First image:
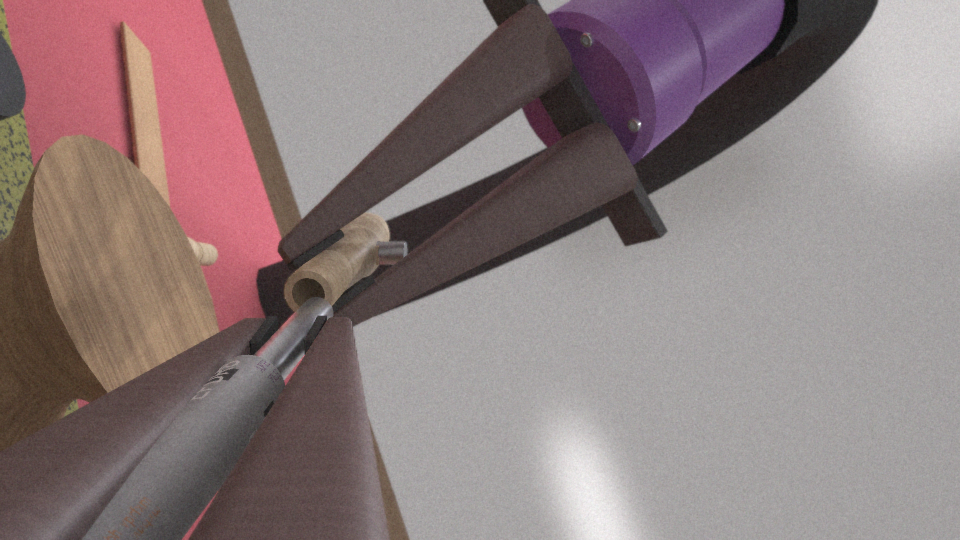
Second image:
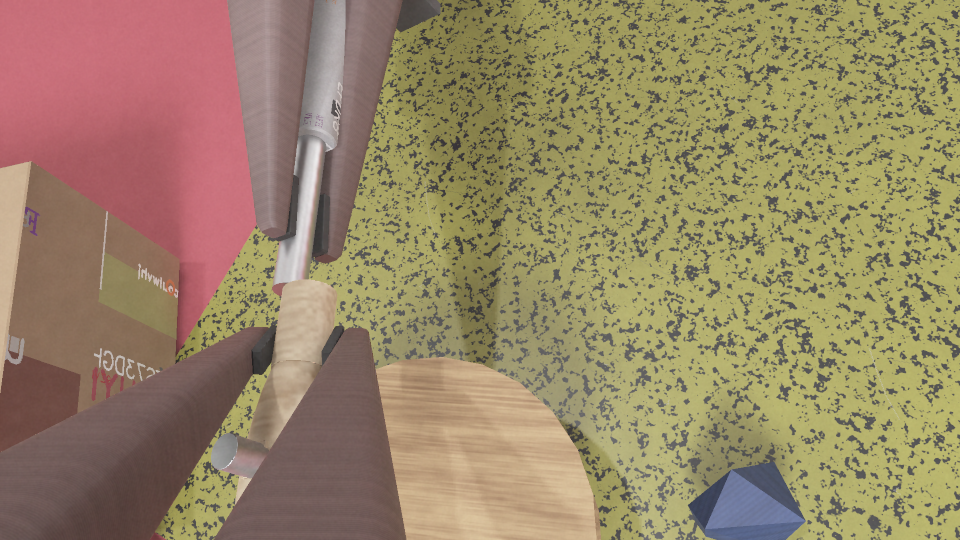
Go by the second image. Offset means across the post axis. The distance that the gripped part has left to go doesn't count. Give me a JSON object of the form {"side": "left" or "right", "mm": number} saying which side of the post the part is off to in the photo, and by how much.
{"side": "right", "mm": 5}

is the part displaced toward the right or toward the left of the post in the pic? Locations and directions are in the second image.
toward the right

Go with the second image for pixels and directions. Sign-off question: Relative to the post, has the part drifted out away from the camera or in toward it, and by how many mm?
In toward the camera, 2 mm

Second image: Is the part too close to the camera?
Yes.
